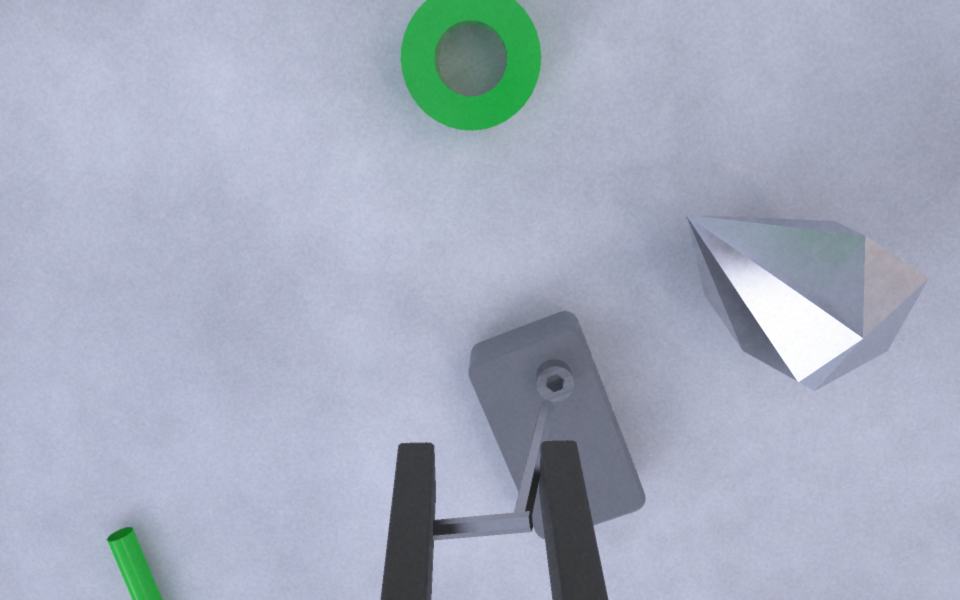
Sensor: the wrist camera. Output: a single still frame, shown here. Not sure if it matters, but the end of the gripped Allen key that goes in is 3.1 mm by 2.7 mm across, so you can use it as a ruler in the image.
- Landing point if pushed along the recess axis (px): [544, 389]
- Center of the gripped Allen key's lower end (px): [547, 406]
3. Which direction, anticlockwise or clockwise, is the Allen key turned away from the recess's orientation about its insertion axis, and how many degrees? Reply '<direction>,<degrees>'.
clockwise,10
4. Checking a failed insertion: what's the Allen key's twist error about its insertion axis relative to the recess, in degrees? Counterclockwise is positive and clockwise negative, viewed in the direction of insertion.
-10°
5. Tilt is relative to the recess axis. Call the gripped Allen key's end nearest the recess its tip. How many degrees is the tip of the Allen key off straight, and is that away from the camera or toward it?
2°, toward the camera
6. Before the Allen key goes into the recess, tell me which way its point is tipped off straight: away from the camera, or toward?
Toward
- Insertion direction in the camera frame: [0.03, -0.25, 0.97]
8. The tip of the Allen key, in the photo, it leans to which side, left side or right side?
right
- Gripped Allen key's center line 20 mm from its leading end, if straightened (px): [553, 449]
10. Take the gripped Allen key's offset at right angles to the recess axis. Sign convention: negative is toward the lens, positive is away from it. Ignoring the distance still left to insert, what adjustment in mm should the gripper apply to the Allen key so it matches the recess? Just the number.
-0.9
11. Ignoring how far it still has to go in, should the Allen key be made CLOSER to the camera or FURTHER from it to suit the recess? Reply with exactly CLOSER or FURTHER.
CLOSER
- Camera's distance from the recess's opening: 17.0 cm
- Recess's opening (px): [555, 384]
